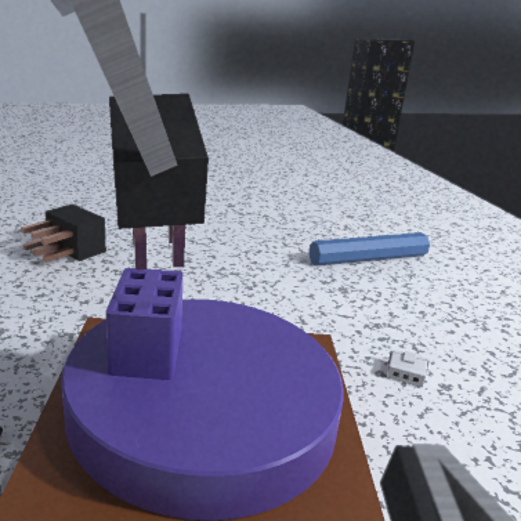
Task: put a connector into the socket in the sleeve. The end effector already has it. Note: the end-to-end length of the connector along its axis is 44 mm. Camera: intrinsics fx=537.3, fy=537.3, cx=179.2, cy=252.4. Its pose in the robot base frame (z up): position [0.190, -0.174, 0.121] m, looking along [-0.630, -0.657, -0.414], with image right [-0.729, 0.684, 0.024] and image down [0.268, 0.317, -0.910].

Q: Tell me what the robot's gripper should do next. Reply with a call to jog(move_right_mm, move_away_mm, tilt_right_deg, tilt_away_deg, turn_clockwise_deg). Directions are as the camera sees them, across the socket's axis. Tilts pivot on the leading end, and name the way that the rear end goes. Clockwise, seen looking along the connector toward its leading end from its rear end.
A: jog(-3.0, 1.8, 1, 18, 13)

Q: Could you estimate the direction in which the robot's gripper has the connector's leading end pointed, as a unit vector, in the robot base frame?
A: [-0.21, -0.22, -0.95]

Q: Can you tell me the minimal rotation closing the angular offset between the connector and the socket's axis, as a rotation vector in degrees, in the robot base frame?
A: [13, -12, 0]

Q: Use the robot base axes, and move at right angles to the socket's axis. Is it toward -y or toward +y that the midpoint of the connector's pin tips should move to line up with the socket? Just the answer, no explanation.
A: -y

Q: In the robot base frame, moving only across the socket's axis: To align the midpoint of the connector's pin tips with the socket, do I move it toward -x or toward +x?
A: +x

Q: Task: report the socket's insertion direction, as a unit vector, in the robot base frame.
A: [0.00, 0.00, -1.00]

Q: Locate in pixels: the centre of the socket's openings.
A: (147, 290)

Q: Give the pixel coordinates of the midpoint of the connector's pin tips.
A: (156, 240)

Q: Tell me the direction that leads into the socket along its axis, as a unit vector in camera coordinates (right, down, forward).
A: [-0.02, 0.91, 0.41]

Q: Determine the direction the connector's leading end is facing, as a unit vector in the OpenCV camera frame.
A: [-0.02, 0.74, 0.68]

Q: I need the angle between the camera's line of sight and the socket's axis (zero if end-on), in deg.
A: 61.5

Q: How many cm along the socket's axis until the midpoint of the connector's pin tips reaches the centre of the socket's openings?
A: 2.0 cm

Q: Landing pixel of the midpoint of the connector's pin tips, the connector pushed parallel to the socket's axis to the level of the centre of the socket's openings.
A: (155, 293)
